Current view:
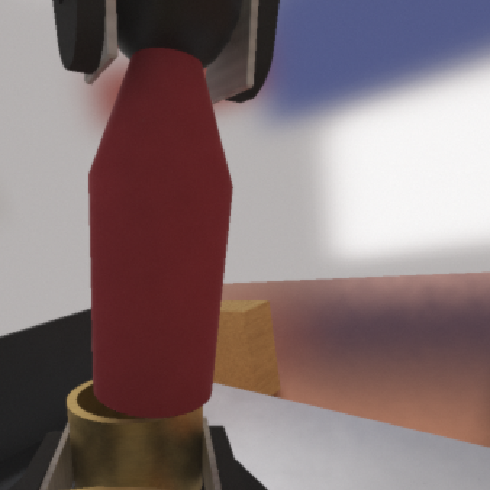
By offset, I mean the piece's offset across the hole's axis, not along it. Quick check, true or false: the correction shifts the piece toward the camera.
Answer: False
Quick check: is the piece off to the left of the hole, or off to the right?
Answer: It's off to the right.
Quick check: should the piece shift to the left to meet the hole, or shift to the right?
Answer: It should shift to the left.
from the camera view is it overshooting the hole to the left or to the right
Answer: to the right
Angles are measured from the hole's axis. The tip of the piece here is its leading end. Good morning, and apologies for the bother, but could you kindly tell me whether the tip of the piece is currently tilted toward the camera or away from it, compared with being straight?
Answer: Away
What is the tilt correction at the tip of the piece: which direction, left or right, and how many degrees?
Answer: Right, 4°
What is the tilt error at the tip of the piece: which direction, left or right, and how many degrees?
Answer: Left, 4°
